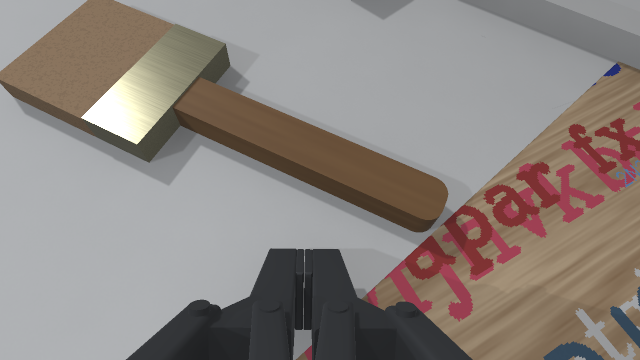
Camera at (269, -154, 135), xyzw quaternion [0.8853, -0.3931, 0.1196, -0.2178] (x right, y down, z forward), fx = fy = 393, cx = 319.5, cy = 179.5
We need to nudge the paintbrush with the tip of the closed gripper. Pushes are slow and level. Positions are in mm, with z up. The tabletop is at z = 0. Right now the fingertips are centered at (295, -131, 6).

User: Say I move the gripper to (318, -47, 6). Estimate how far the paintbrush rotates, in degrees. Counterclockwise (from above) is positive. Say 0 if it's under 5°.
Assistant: 12
